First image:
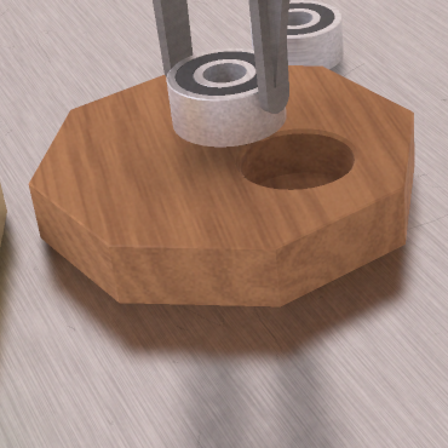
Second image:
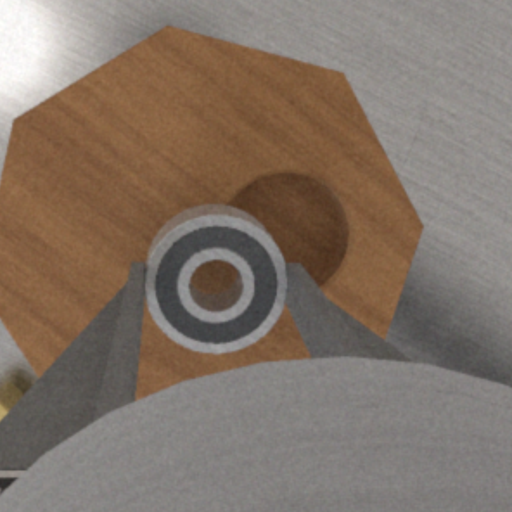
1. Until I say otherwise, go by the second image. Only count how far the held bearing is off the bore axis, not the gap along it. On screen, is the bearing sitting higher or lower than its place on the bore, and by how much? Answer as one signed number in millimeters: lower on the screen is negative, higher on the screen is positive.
-5.9 mm
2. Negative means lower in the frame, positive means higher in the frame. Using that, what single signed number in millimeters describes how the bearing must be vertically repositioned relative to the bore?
+5.9 mm
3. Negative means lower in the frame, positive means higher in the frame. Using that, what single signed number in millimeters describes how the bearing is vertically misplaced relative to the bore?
-5.9 mm
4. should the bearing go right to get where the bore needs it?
yes
